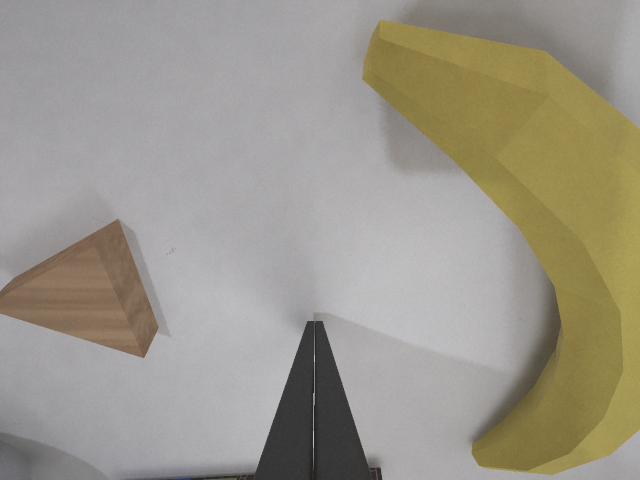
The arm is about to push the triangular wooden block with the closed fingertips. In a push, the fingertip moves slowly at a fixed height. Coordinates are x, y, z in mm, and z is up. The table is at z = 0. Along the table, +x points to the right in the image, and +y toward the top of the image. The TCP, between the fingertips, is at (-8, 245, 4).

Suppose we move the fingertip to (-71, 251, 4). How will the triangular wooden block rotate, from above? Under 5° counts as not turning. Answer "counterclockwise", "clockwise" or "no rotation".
clockwise

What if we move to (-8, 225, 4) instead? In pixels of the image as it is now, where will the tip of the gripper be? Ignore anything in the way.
(315, 372)

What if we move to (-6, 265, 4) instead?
(320, 292)

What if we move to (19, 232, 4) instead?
(392, 359)

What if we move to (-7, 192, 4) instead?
(316, 418)
